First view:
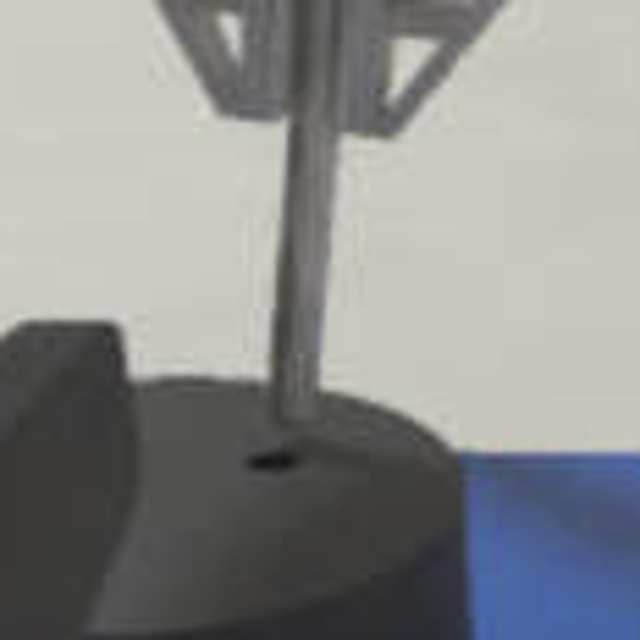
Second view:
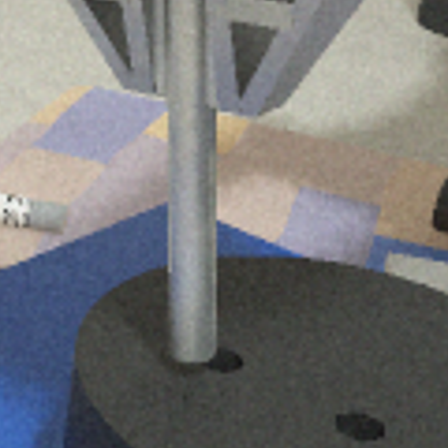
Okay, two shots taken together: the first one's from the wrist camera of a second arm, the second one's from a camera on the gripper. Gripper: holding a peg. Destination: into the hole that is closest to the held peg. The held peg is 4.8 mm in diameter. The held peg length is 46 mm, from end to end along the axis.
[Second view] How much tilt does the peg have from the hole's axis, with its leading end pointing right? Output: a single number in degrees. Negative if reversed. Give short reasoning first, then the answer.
Leading end at [192, 357]
30 mm back along its center line: [192, 81]
If it were straight, that would be at [239, 85]
The difference has a component of 47.2 px left
At about 10.53 px/mm, that's 47.2 / 10.53 = 4.5 mm
Its tail end leans asin(4.5 / 30) = 9° that way, so its leading end points right
=> 9
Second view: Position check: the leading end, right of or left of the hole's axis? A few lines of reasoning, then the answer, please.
Leading end at [192, 357], hole at [220, 359]
Gap along the axis ≈ 2.0 mm
Pushed straight in, it lands at [190, 373]
Its miss has a component of 27.2 px left
Scale that way ≈ 9.37 px/mm
Offset = 27.2 / 9.37 = 2.9 mm
=> left
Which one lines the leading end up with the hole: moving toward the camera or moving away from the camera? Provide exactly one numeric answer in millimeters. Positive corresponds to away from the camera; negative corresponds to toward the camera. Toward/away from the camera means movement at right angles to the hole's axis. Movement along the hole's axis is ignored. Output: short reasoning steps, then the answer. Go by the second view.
The second view: leading end at [192, 357], hole at [220, 359]
The first view: leading end at [289, 421], hole at [273, 461]
Let g be the gap along the axis, d the offset away from the second view's camera, and s the offset to the right in the second view
s ≈ -2.9 mm
In the second view it looks -0.3 mm out along the axis: 0.87 g + 0.49 d + 0.01 s = -0.3
In the first view it looks 3.6 mm out along the axis: 0.93 g - 0.36 d - 0.1 s = 3.6
Solving: g = 2.0 mm, d = -4.1 mm
=> 4.1
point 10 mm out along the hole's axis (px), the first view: [266, 357]
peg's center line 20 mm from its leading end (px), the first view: [307, 209]
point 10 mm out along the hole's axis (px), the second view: [235, 278]
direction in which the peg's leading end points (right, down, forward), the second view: [0.00, 0.91, 0.41]
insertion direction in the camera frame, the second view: [-0.15, 0.90, 0.41]
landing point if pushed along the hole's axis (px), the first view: [290, 441]
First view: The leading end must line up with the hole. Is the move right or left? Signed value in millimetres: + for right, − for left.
-1.6
